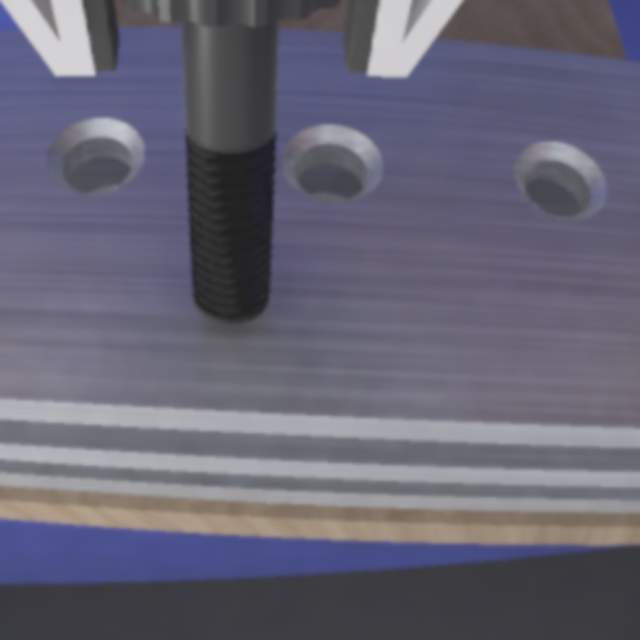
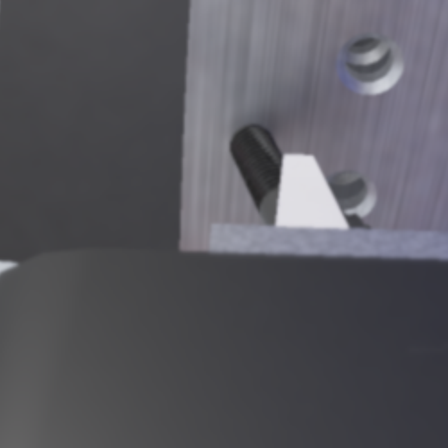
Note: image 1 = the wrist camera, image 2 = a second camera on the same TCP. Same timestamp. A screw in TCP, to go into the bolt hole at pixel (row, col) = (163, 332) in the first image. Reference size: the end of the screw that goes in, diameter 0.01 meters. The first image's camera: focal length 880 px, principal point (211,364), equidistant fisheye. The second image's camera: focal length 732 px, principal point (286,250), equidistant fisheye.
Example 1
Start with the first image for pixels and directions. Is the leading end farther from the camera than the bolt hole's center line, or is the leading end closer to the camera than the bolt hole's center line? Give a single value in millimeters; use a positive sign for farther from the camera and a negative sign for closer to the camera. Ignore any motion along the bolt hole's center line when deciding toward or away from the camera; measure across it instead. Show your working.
The first image: leading end at (231,298), bolt hole at (332,163)
The second image: leading end at (250,142), bolt hole at (346,196)
Let g be the gap along the axis, d the offset away from the first image's camera, and s the offset to the right in the first image
s ≈ -12.3 mm
In the first image it looks -18.4 mm out along the axis: 0.63 g + 0.77 d + 0.06 s = -18.4
In the second image it looks -19.1 mm across the axis (right is positive): 0.95 d - 0.3 s = -19.1
Solving: g = 1.3 mm, d = -24.0 mm
Final answer: -24.0

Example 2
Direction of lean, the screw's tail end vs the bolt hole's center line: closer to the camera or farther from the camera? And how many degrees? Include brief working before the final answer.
Leading end at (231,298)
30 mm back along its center line: (230,91)
If it were straight, that would be at (226,145)
The difference has a component of 61.6 px farther from the camera
At about 7.37 px/mm, that's 61.6 / 7.37 = 8.4 mm
Its tail end leans asin(8.4 / 30) = 16° that way, so its leading end points closer to the camera
Final answer: 16° farther
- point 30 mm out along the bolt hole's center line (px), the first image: (351,3)
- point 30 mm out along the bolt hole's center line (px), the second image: (358,277)
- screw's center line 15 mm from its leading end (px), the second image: (268,178)
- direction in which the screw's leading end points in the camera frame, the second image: [-0.29, -0.60, 0.74]
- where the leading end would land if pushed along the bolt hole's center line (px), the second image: (250,139)
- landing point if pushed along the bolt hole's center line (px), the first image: (231,303)

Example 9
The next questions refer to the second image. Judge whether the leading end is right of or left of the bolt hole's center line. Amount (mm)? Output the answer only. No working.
21.1 mm left

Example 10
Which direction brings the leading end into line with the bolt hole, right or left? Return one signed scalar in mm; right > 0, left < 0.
21.1
